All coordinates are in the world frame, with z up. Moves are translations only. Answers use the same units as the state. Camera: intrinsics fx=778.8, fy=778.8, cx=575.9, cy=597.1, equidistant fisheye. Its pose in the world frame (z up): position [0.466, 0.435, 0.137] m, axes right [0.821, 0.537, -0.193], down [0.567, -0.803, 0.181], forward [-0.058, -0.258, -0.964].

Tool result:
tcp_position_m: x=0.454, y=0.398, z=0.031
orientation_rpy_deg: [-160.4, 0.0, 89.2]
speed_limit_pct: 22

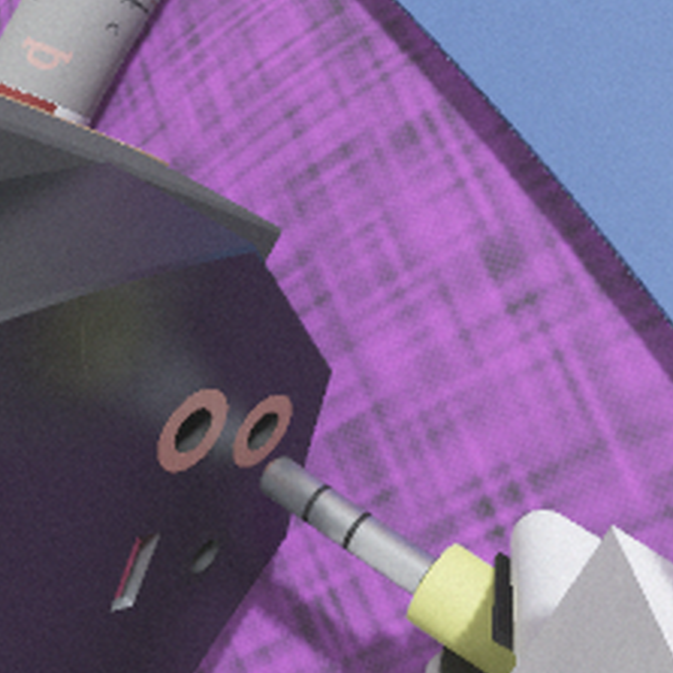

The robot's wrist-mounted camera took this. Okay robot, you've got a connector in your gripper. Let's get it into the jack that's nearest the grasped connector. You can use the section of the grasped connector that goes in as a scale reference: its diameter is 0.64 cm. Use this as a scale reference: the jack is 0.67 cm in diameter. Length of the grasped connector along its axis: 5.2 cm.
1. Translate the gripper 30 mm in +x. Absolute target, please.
x=0.484, y=0.398, z=0.031
